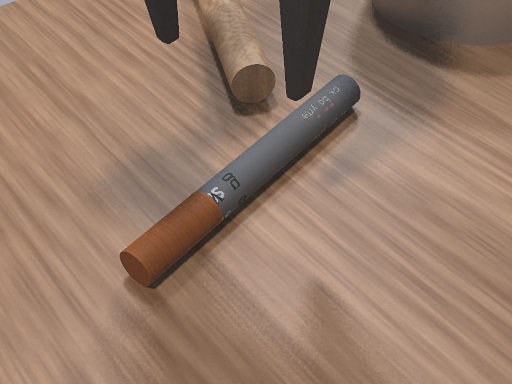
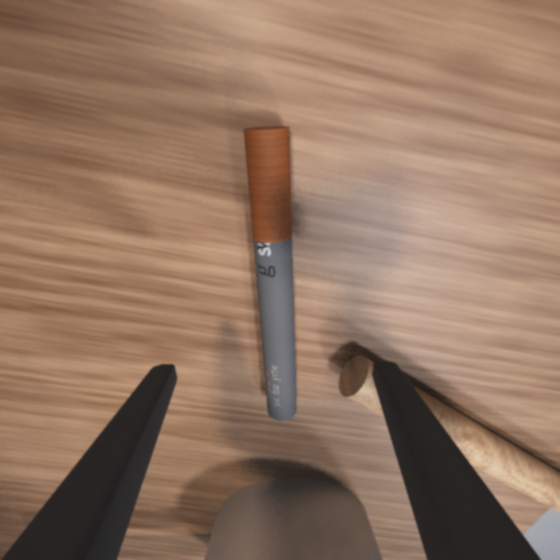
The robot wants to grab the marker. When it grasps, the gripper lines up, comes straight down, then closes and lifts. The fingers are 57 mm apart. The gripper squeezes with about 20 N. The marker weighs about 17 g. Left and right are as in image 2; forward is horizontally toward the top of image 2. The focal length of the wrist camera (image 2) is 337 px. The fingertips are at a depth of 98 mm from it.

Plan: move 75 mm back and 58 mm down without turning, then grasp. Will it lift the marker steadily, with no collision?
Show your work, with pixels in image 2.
Open fingertips: (225, 400) and (330, 399)
Their height above the table: 6 mm
Way in: clear.
The fingers overlap it by 10 mm from their tips.
Width at the pads: 15 mm
Once gripped, the pads press on it head-on.
Weight: about 17 g
Center of mass: (275, 298), 66 mm horizontally from the middle of where it's gripped
The pads can hold that.
Answer: Yes

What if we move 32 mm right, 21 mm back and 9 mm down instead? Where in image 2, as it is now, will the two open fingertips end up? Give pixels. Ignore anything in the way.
(285, 401) and (452, 399)

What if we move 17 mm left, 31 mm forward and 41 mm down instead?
(147, 225) and (308, 221)

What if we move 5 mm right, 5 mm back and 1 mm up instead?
(194, 385) and (388, 382)

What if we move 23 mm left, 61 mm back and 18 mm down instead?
(154, 450) and (288, 448)

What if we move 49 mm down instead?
(208, 289) and (344, 286)

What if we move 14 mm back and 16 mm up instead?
(167, 453) and (380, 450)

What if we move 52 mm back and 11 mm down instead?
(202, 453) and (349, 451)
